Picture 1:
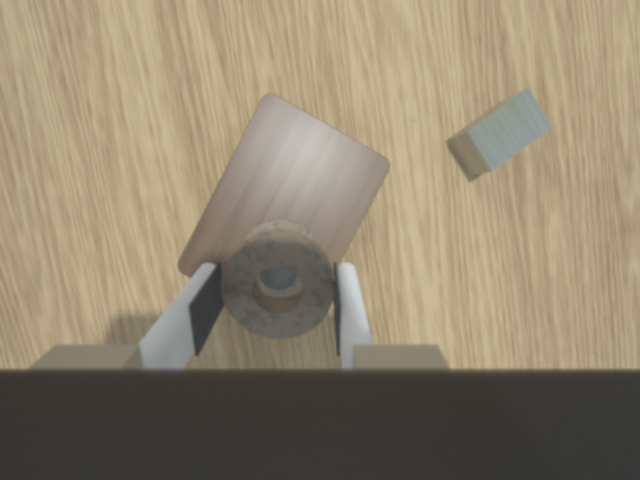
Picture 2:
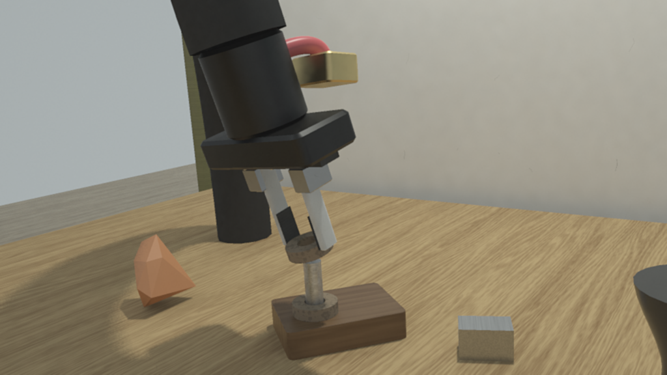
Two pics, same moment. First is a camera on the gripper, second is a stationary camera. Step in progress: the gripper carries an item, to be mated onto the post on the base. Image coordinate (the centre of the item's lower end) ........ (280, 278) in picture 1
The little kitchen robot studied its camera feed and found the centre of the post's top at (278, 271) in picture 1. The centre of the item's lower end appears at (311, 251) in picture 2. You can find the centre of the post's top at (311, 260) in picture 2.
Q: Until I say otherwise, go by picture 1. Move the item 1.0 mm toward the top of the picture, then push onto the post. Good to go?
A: Not yet. Swing the item's back end 5° to the right and 14° toward the top of the picture, pivoting on its leading end. Then make that move, and slide it straight on.
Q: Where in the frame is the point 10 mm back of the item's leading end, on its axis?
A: (277, 290)
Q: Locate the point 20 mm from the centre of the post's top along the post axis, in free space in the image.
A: (276, 282)
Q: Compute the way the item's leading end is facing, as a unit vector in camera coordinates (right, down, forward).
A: [0.00, -0.33, 0.95]
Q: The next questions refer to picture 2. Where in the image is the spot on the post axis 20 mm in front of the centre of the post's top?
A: (310, 237)
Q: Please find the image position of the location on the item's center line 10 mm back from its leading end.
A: (307, 241)
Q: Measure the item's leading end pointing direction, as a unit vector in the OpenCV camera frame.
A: [0.29, 0.91, 0.29]
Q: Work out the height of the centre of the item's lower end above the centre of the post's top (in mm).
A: 8.1 mm
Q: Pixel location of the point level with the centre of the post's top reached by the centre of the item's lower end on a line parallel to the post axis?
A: (311, 261)
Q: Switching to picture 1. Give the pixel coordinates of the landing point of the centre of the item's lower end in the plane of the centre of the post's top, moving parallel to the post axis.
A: (280, 274)
